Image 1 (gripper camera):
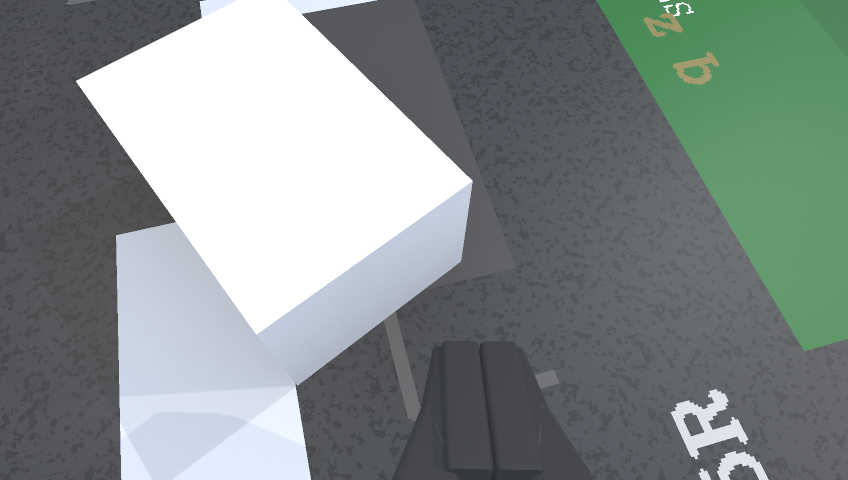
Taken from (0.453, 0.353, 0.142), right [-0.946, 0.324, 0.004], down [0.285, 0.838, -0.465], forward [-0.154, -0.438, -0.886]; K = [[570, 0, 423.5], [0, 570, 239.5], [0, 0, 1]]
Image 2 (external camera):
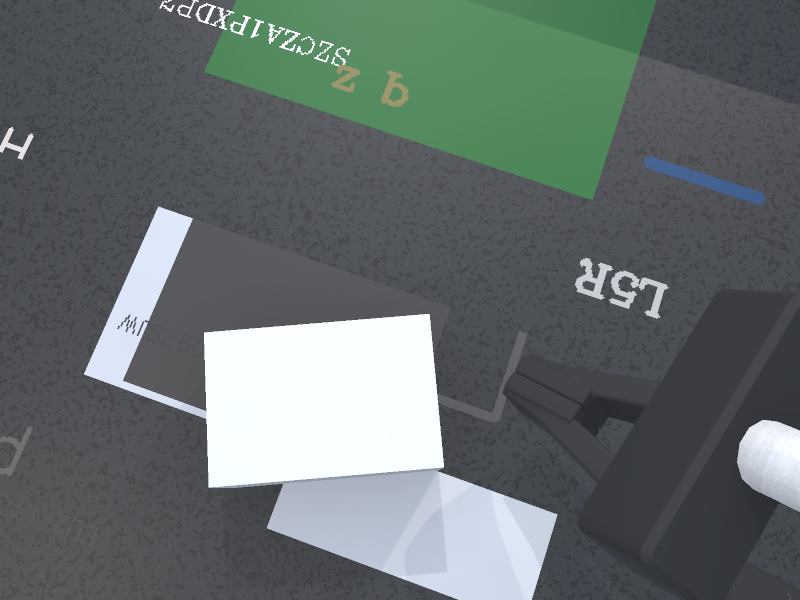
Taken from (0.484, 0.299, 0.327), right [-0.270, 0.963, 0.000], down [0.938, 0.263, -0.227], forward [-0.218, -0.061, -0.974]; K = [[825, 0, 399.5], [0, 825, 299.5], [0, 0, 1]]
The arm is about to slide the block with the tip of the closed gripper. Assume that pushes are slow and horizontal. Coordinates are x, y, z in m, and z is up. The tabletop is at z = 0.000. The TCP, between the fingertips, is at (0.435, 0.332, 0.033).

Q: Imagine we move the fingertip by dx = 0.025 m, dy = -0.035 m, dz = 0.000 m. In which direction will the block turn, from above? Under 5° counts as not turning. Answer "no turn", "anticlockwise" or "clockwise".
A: clockwise

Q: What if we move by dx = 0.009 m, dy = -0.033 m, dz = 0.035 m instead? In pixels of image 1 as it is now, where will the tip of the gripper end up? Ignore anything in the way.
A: (369, 154)
